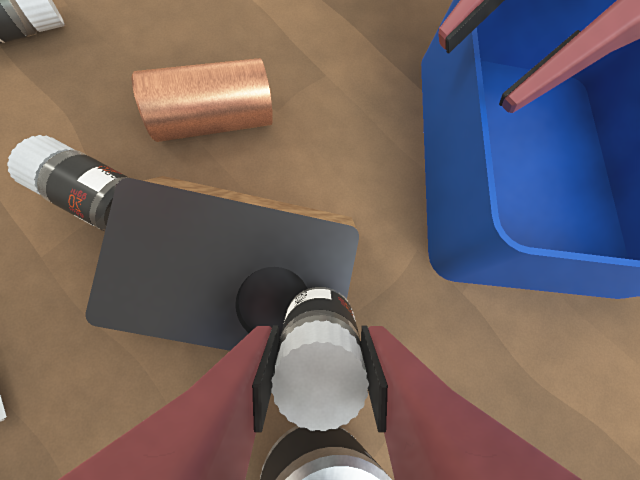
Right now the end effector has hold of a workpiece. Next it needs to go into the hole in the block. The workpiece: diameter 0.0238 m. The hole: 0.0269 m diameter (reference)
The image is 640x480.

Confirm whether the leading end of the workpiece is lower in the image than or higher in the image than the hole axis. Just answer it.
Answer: Lower
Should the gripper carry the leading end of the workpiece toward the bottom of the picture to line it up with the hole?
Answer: No
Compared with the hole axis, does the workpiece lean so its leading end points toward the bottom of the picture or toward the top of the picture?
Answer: Up
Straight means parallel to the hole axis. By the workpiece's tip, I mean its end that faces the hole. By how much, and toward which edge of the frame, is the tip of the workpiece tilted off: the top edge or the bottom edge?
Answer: 11° toward the top edge
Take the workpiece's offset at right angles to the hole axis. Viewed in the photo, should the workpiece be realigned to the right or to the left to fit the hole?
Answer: Left
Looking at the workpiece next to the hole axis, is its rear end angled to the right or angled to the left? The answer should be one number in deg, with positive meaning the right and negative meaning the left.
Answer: -5
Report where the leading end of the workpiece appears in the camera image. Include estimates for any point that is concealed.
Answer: (320, 317)
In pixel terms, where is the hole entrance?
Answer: (273, 304)
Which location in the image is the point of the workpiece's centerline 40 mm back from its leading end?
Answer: (320, 383)
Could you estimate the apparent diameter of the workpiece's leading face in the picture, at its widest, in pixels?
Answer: 55 px
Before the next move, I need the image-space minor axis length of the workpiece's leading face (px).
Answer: 52 px
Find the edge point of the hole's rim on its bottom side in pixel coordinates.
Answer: (273, 341)
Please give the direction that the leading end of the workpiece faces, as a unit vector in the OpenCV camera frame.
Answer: [0.00, -0.15, 0.99]
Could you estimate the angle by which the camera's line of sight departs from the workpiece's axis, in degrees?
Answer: 22°
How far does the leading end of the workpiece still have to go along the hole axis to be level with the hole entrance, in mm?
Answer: Hard to tell when looking along the axis: roughly 0 to 13 mm. A side view would help.
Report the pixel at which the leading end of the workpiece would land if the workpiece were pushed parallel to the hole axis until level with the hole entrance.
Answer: (319, 315)
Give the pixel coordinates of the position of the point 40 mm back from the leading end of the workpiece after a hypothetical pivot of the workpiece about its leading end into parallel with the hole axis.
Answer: (333, 352)
